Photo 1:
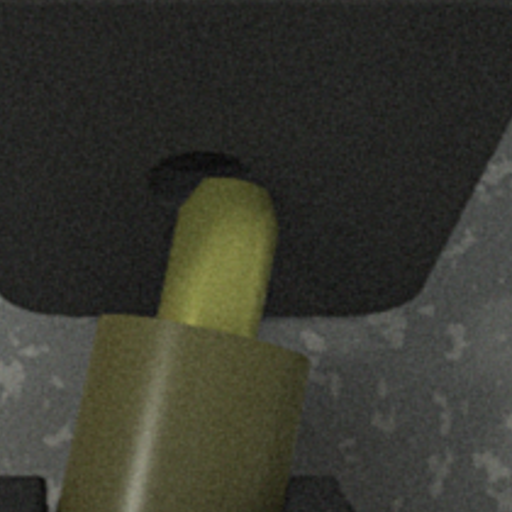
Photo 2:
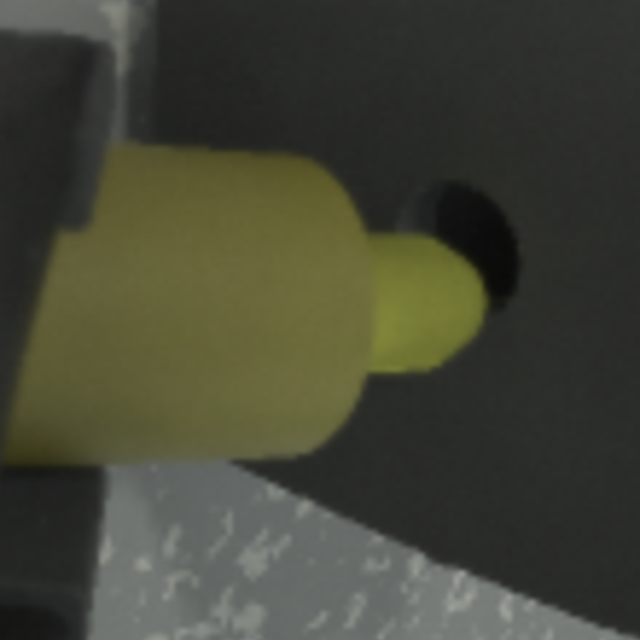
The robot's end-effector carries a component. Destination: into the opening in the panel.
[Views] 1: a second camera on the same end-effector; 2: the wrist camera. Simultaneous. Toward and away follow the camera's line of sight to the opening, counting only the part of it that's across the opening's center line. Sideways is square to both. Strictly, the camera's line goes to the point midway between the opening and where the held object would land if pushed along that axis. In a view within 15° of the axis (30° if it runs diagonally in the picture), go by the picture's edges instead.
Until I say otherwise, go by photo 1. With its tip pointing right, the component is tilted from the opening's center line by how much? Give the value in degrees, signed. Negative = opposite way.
13
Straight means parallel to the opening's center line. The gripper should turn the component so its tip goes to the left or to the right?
So the tip goes to the left.
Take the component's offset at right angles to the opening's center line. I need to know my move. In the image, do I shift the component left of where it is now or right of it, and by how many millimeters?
Left of it, 5.3 mm
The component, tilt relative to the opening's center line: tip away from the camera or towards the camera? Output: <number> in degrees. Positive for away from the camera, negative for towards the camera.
-17
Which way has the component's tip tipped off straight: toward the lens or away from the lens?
Toward the lens, by 17°.
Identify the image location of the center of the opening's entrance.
(200, 183)
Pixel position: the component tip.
(235, 188)
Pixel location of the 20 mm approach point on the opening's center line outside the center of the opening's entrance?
(202, 303)
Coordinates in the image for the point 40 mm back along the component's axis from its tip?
(180, 456)
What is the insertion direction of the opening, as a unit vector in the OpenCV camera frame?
[0.00, -0.91, 0.41]
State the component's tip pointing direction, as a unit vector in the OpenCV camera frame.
[0.21, -0.97, 0.12]
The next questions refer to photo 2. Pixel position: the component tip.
(454, 302)
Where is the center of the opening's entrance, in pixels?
(456, 251)
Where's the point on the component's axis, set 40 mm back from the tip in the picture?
(130, 303)
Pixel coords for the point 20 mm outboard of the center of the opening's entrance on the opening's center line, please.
(342, 307)
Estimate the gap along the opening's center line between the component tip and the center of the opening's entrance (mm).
1.9 mm
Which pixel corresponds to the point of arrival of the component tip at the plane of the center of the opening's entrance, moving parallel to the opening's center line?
(464, 296)
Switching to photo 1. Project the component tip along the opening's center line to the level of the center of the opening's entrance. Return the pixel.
(235, 177)
